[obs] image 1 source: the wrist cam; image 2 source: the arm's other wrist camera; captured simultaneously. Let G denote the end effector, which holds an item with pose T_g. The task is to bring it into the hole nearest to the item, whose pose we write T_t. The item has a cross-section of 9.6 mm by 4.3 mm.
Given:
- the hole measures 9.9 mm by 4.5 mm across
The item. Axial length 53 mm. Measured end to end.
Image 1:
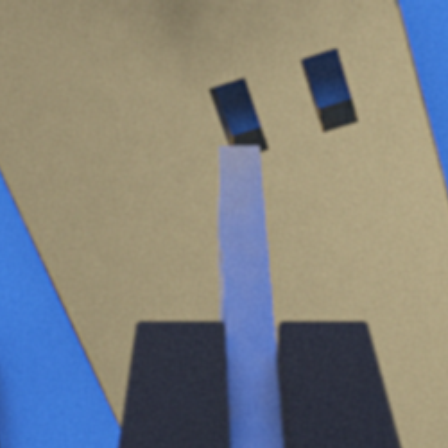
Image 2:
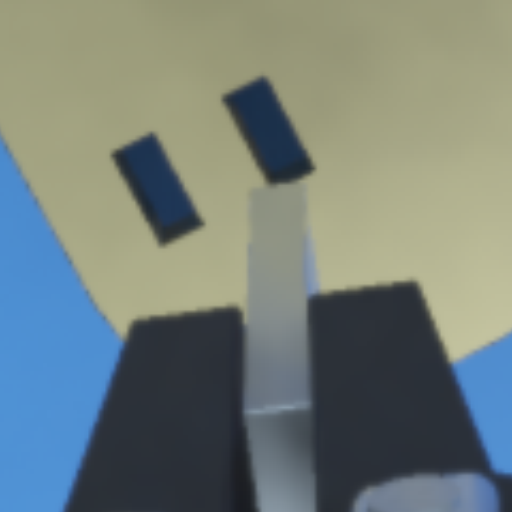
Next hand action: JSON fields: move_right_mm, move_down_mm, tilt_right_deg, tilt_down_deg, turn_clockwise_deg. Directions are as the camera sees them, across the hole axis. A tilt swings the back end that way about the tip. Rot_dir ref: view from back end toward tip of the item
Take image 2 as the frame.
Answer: {"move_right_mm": -1.5, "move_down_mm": -3.2, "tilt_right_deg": 0, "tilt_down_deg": 1, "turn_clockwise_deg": -19}

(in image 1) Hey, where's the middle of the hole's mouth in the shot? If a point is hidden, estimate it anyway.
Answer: (239, 119)

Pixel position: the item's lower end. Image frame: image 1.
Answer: (237, 186)

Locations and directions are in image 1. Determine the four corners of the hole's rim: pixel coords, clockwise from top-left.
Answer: (208, 88), (244, 76), (269, 149), (233, 160)

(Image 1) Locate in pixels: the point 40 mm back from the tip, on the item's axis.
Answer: (251, 423)

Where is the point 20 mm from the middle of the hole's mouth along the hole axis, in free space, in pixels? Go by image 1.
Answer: (245, 201)

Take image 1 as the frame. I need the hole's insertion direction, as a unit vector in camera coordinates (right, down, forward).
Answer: [-0.01, -0.61, 0.79]

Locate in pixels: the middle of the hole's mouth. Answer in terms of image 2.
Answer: (268, 134)

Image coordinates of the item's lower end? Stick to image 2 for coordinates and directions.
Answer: (285, 241)

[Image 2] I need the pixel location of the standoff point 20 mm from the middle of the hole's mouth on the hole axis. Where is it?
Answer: (267, 194)

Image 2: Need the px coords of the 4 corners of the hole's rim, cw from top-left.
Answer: (220, 97), (265, 74), (316, 170), (271, 193)

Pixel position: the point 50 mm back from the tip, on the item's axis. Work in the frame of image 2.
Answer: (288, 465)

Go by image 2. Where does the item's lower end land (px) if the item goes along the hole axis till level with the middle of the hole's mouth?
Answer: (285, 168)

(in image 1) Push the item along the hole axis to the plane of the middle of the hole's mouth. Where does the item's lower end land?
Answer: (231, 93)
